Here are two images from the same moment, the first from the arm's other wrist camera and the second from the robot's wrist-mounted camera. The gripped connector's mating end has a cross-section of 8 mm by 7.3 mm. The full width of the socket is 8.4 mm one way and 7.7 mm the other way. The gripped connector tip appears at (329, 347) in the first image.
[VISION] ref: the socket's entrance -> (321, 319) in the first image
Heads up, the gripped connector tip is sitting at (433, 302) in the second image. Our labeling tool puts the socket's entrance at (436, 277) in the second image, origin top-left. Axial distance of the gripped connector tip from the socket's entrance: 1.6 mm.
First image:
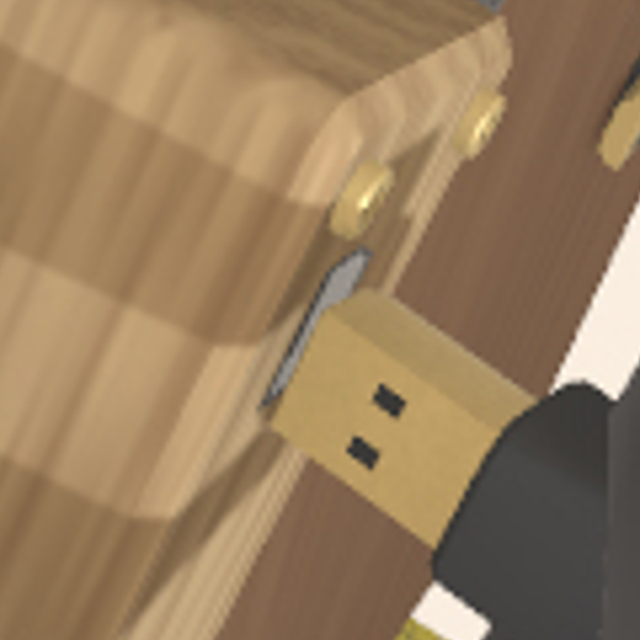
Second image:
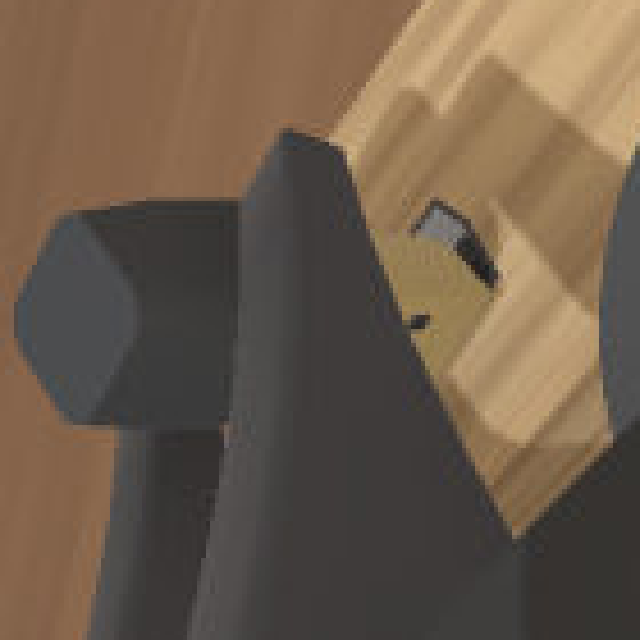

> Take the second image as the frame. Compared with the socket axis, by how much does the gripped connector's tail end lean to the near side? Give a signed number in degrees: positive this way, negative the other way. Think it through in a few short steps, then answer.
Tip at (433, 302)
20 mm back along its center line: (205, 312)
If it were straight, that would be at (182, 275)
The difference has a component of 22.7 px to the near side
At about 9.12 px/mm, that's 22.7 / 9.12 = 2.5 mm
Its tail end leans asin(2.5 / 20) = 7° that way, so its tip points to the far side
Answer: 7

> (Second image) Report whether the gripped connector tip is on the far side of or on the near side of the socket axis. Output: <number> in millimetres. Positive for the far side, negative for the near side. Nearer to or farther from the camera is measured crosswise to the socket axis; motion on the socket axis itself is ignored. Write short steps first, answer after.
The second image: tip at (433, 302), socket at (436, 277)
The first image: tip at (329, 347), socket at (321, 319)
Let g be the gap along the axis, d the offset away from the second image's camera, and s the offset downward in the second image
s ≈ 1.7 mm
In the second image it looks 0.0 mm out along the axis: 0.76 g + 0.65 d - 0.01 s = 0.0
In the first image it looks 1.1 mm across the axis (down is positive): -0.93 d - 0.37 s = 1.1
Solving: g = 1.6 mm, d = -1.9 mm
Answer: -1.9

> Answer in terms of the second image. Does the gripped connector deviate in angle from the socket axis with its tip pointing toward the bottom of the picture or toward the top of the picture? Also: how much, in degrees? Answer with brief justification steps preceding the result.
Tip at (433, 302)
20 mm back along its center line: (205, 312)
If it were straight, that would be at (182, 275)
The difference has a component of 34.2 px toward the bottom of the picture
At about 16.6 px/mm, that's 34.2 / 16.6 = 2.1 mm
Its tail end leans asin(2.1 / 20) = 6° that way, so its tip points toward the top of the picture
Answer: 6° up

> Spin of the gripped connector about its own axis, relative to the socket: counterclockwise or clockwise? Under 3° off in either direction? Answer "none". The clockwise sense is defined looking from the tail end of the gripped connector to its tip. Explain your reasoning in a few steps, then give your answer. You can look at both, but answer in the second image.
Across its tip, its midline runs from (405, 345) to (462, 256)
Matched to the socket, that would run from (402, 341) to (465, 260)
So it's rolled about 5° counterclockwise
Answer: counterclockwise
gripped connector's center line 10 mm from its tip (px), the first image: (473, 452)
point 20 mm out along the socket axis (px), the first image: (629, 506)
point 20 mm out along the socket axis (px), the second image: (191, 248)
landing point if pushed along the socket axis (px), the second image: (451, 304)
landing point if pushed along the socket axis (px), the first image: (304, 332)

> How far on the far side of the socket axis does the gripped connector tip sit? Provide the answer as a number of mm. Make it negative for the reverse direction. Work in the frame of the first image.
-2.3

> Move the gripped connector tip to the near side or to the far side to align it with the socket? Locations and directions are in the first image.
far side

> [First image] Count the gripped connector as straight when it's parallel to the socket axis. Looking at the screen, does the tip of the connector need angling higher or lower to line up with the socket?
Lower

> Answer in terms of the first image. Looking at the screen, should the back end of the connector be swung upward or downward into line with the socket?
upward

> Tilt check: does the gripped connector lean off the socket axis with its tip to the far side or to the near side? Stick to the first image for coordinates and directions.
far side

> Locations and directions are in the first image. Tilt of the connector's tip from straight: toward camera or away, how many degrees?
Away, 8°
